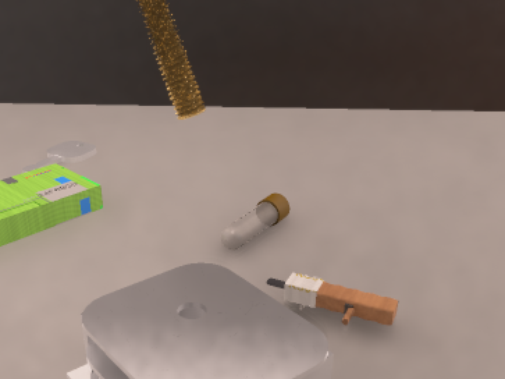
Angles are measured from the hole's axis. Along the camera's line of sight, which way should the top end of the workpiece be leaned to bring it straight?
Toward the camera
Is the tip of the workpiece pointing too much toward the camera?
Yes
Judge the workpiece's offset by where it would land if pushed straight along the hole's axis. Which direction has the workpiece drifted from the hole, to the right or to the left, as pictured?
It has drifted to the right.
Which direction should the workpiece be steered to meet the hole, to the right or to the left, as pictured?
It should be steered to the left.
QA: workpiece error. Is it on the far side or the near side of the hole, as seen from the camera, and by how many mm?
Near side, 10.1 mm
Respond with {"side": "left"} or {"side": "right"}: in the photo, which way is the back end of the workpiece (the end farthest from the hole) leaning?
{"side": "left"}
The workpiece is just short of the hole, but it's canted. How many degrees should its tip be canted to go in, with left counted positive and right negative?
+18°
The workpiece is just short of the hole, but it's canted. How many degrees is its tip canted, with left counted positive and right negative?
-18°
